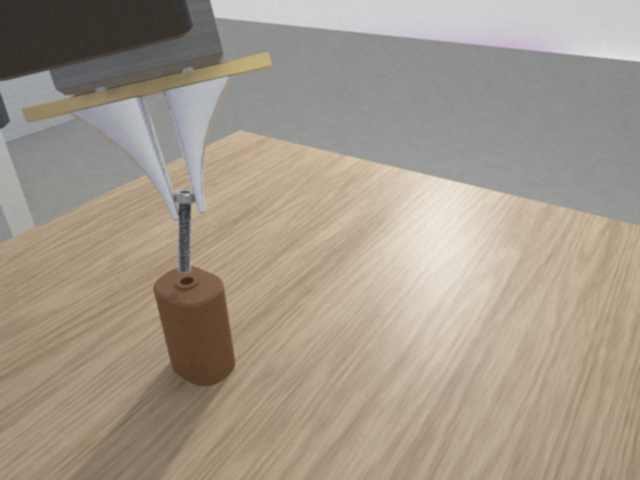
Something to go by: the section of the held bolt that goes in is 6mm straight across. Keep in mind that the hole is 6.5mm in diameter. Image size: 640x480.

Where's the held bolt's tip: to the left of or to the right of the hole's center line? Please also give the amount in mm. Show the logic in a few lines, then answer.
Tip at [184, 271], hole at [187, 281]
Gap along the axis ≈ 5.5 mm
Pushed straight in, it lands at [186, 280]
Its miss has a component of 0.9 px to the left
Scale that way ≈ 2.2 px/mm
Offset = 0.9 / 2.2 = 0.4 mm
=> Left, 0.4 mm
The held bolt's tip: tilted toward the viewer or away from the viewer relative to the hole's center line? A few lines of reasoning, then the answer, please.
If it were straight, the held bolt would be seen about 56° from end-on
It's seen about 67° from end-on
Its tail end leans 67 - 56 = 11° away from the viewer, so its tip points toward the viewer
=> Toward
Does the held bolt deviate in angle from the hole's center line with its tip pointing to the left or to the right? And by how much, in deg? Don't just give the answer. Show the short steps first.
Tip at [184, 271]
30 mm back along its center line: [184, 209]
If it were straight, that would be at [173, 214]
The difference has a component of 12.7 px to the right
At about 2.34 px/mm, that's 12.7 / 2.34 = 5.4 mm
Its tail end leans asin(5.4 / 30) = 10° that way, so its tip points to the left
=> Left, 10°
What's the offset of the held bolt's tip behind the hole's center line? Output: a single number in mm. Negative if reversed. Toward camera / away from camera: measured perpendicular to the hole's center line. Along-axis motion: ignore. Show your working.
Tip at [184, 271], hole at [187, 281]
Gap along the axis ≈ 5.5 mm
Pushed straight in, it lands at [186, 280]
Its miss has a component of 0.4 px away from the viewer
Scale that way ≈ 1.22 px/mm
Offset = 0.4 / 1.22 = 0.3 mm
=> 0.3
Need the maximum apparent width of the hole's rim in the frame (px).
14 px
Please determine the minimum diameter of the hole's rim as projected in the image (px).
8 px
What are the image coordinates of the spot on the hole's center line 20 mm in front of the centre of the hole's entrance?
[180, 245]
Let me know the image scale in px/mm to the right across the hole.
2.2
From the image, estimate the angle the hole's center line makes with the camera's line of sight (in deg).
55°
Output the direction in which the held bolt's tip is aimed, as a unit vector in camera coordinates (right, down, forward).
[-0.09, 0.94, 0.32]
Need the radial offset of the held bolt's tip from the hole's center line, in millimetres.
0.5 mm
